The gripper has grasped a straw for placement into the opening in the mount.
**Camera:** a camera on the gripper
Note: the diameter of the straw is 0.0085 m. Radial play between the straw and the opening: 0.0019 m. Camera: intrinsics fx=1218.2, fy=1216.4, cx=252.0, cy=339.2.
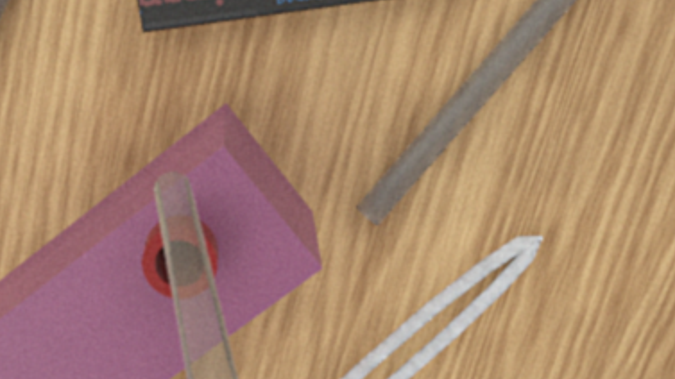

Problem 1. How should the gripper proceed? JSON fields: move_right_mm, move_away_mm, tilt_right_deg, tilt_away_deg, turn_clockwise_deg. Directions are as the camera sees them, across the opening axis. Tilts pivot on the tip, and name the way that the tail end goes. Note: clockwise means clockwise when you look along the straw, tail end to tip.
{"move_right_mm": 4.4, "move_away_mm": 22.8, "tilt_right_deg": -9, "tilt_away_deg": -5, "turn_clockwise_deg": 0}
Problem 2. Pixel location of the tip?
x=172, y=189
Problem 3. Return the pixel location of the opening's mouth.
x=179, y=263
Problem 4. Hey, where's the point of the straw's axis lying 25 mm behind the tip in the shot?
x=182, y=235
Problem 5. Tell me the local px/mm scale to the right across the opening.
4.1
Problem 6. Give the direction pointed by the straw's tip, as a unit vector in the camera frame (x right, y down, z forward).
[-0.14, -0.49, 0.86]
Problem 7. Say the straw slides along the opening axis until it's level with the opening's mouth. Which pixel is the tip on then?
x=176, y=171
